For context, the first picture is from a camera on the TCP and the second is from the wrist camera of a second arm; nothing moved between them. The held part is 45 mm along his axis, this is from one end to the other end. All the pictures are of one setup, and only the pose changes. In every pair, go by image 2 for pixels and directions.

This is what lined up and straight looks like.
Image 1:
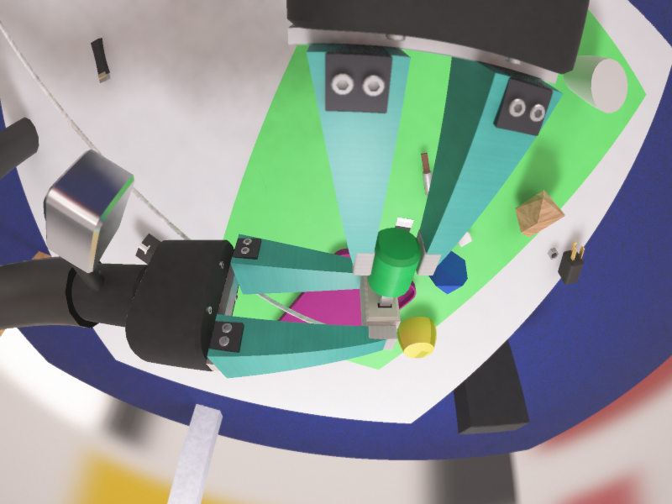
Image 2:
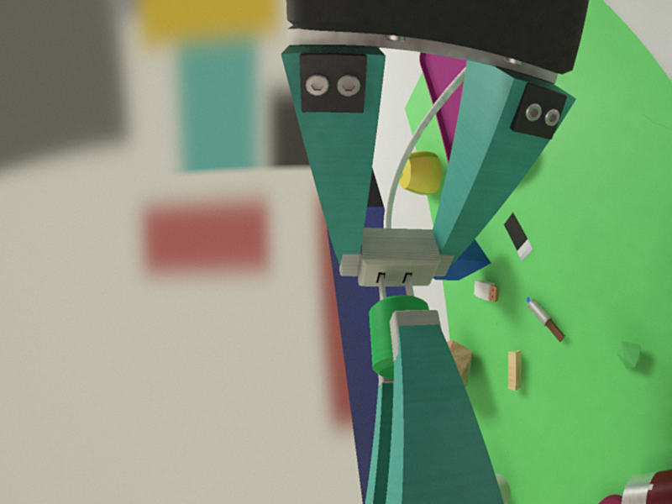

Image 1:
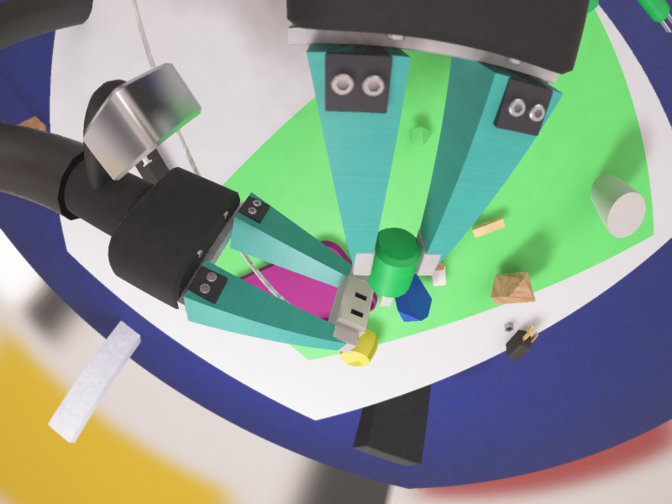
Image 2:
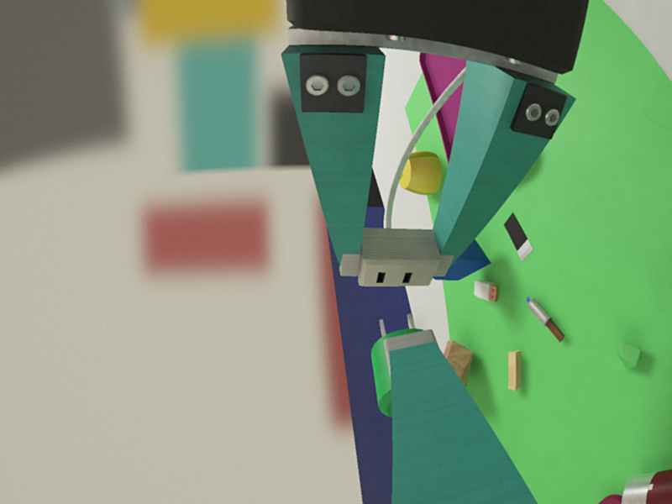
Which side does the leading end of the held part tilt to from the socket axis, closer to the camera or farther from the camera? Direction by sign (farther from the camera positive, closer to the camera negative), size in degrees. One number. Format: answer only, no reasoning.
20
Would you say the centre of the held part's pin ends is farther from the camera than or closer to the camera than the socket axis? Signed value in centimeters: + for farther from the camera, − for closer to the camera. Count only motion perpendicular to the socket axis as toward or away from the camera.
0.7
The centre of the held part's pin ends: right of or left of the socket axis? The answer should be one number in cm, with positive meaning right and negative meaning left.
-0.2

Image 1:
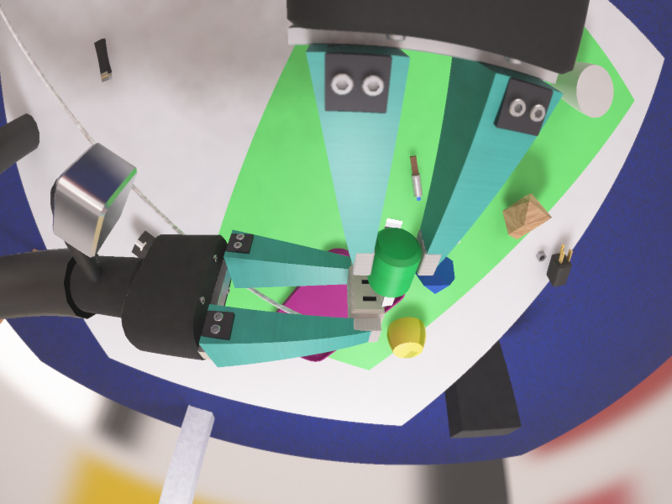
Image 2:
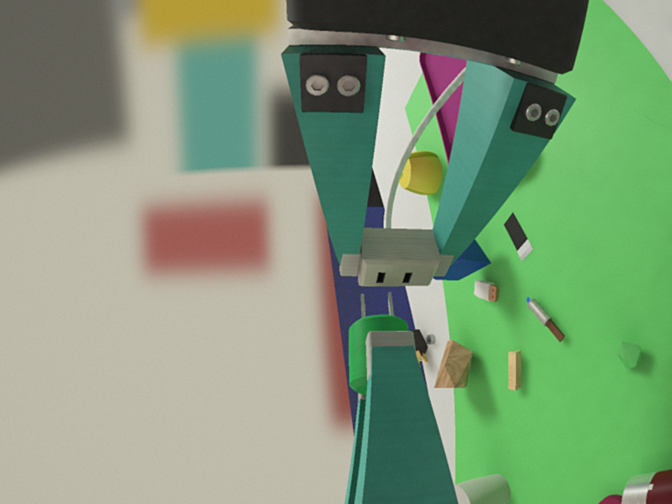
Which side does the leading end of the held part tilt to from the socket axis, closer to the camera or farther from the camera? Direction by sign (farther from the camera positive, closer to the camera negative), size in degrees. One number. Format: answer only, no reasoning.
2
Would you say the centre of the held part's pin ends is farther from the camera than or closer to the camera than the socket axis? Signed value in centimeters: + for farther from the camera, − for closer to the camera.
0.6
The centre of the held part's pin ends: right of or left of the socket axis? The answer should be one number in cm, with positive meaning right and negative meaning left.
-0.9

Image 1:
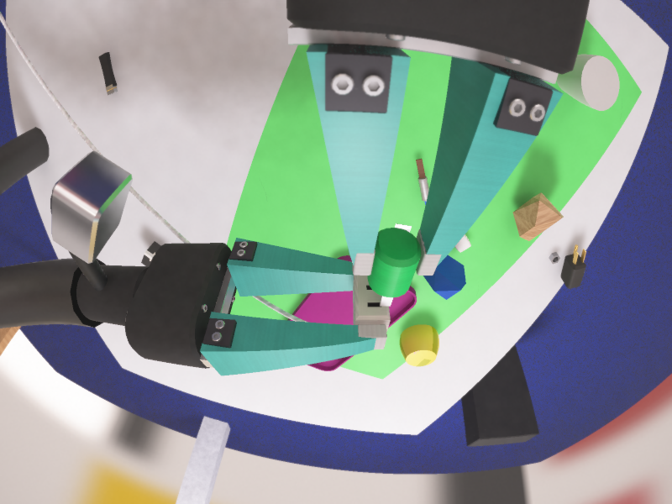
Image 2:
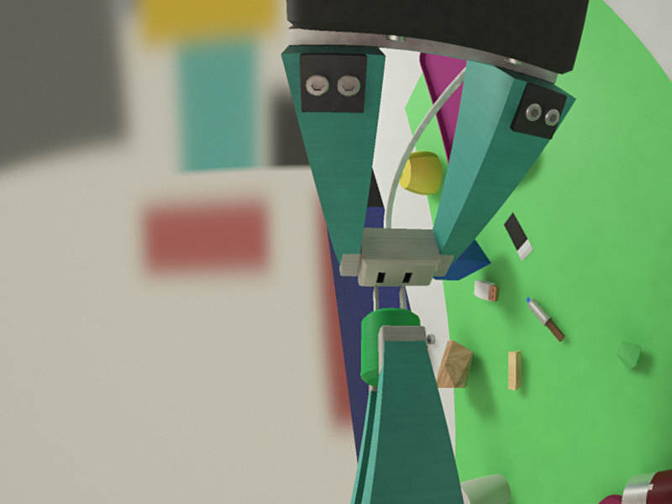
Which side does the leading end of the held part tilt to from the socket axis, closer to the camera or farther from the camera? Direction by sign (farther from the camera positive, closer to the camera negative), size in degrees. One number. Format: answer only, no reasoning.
-1
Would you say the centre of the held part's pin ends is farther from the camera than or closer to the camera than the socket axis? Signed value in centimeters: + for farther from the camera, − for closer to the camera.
0.5
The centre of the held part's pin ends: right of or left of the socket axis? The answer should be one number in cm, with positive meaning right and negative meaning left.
-0.3

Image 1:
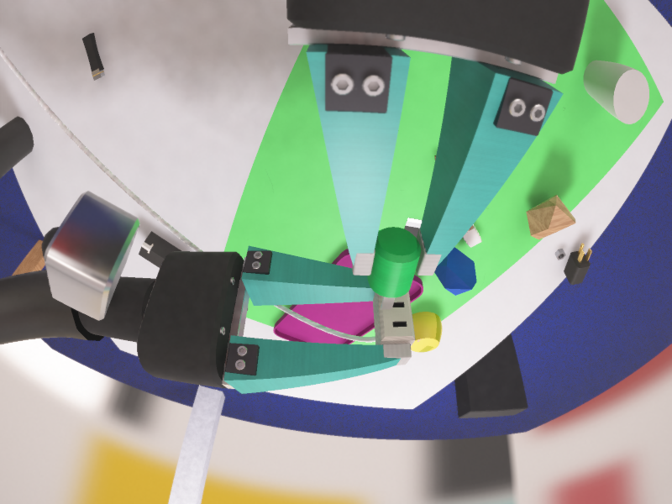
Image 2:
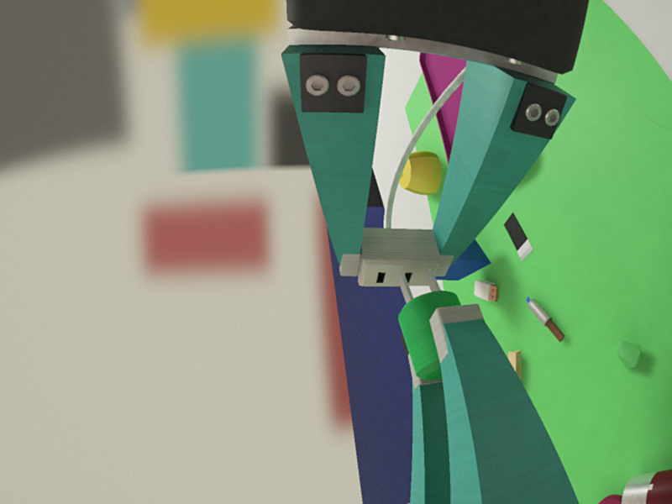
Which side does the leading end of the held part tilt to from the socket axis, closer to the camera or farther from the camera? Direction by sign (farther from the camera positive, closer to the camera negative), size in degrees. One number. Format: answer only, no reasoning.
-3
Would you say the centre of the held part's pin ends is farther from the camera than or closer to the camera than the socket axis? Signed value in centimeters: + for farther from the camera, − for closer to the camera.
-0.6
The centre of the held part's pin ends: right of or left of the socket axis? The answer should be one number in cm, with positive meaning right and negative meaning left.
0.9
